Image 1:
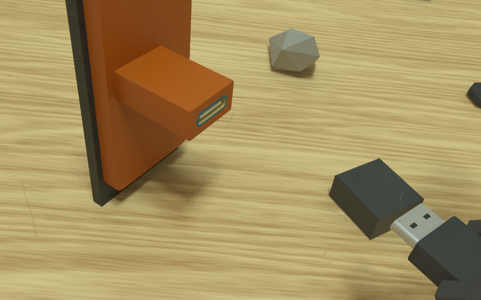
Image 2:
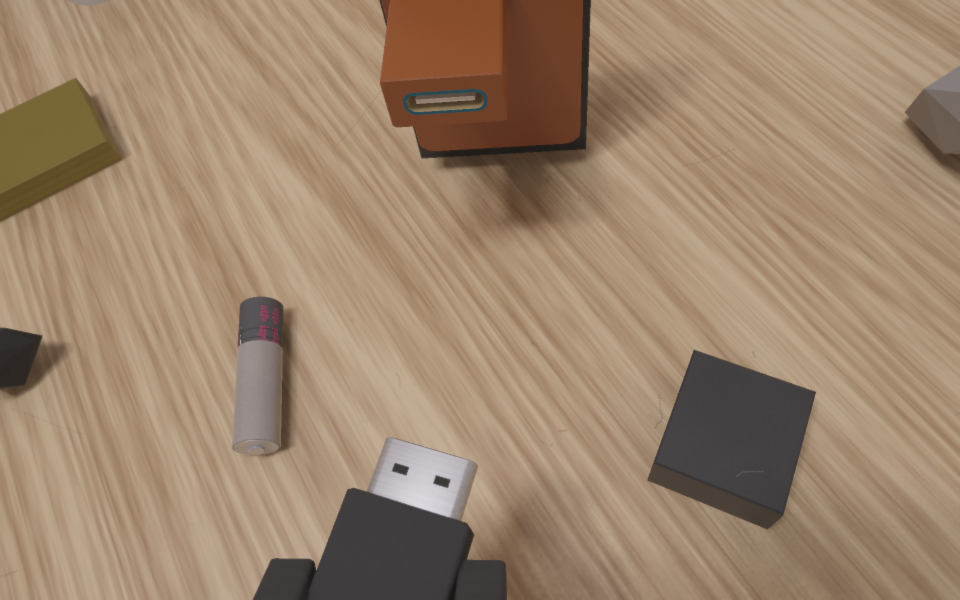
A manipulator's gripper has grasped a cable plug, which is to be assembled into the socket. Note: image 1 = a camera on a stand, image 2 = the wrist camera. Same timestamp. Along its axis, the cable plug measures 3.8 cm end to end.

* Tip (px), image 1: (406, 215)
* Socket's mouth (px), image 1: (212, 110)
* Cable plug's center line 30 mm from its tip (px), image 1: (474, 273)
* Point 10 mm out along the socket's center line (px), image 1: (231, 120)
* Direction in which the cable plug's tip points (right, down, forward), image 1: [-0.62, -0.60, 0.51]
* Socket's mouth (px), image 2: (445, 102)
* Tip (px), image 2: (432, 451)
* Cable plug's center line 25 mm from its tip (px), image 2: (387, 583)
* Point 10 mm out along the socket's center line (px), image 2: (443, 131)
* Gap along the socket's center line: 90 mm
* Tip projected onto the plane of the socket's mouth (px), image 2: (450, 110)
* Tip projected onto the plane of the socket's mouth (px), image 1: (213, 114)

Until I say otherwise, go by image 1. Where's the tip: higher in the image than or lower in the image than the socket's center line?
Lower

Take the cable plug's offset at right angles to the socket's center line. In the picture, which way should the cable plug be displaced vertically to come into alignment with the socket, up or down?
Up

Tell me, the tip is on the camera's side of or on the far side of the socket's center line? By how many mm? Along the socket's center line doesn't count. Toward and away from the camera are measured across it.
Far side, 3 mm

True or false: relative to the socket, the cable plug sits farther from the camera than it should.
True

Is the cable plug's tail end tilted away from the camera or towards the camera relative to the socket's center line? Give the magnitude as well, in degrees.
Towards, 10°

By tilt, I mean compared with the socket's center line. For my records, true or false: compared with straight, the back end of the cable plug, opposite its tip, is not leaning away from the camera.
True

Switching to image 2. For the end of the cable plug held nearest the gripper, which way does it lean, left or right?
left

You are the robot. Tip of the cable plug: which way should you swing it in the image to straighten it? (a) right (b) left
b

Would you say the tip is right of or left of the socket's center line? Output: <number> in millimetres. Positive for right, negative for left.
+1

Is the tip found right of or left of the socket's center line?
Right

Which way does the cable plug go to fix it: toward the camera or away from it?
Toward the camera, 3 mm.
